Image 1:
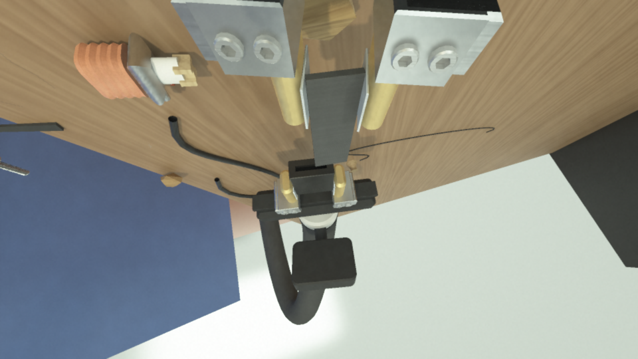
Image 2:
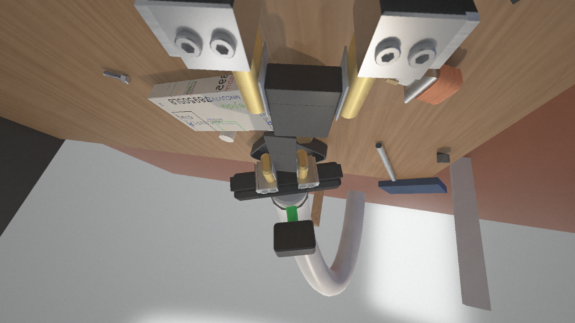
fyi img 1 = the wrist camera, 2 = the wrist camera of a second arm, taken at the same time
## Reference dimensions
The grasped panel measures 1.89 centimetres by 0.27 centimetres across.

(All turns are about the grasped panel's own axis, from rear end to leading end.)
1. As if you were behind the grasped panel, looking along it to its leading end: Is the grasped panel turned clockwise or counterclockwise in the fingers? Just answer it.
Counterclockwise
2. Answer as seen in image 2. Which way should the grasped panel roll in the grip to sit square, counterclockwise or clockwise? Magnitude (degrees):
13.0 degrees counterclockwise
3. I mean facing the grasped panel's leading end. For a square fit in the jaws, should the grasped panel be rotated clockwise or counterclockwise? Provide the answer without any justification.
Counterclockwise
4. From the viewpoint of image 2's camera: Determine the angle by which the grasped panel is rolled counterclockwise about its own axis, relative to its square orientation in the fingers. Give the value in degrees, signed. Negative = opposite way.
-13.0
